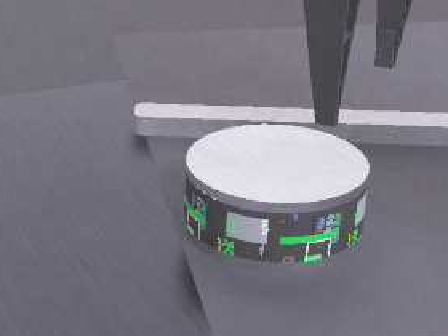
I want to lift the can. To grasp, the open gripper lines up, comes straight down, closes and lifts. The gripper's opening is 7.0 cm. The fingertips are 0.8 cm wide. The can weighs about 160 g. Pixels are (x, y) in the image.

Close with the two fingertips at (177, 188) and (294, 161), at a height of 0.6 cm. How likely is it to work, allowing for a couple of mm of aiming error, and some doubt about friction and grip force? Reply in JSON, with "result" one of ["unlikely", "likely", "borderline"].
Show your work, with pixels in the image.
Way in: clear.
The fingers overlap it by 2.9 cm from their tips.
They only catch its edge, so the first finger pushes it aside.
Answer: {"result": "unlikely"}
